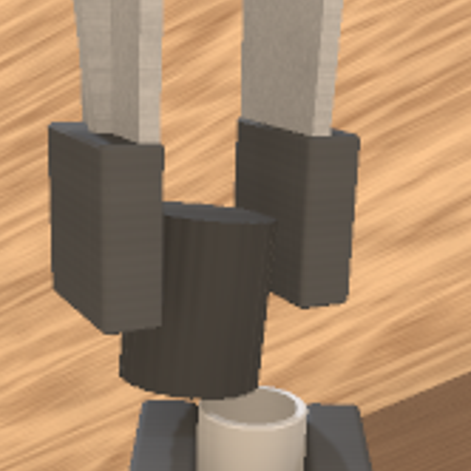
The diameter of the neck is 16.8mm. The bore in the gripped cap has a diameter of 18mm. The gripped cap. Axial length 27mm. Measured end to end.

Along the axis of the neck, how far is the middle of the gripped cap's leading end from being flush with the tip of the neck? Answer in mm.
1.8 mm

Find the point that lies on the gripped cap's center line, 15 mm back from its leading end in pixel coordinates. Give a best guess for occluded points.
(198, 285)

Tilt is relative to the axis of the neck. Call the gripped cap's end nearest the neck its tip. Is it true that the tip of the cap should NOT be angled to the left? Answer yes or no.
yes

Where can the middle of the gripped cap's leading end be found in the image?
(188, 378)

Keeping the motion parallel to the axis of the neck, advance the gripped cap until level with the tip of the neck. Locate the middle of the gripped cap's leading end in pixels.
(188, 388)

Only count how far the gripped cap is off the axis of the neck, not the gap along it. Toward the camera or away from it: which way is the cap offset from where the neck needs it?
Away

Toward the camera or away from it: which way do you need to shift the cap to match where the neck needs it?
Toward

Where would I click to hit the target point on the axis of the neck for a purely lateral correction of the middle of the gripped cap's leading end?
(253, 394)

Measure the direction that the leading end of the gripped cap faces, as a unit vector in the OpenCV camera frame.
[-0.11, 0.97, 0.24]

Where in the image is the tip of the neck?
(253, 405)

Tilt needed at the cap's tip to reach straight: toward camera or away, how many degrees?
Away, 6°

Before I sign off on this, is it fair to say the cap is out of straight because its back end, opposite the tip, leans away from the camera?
Yes
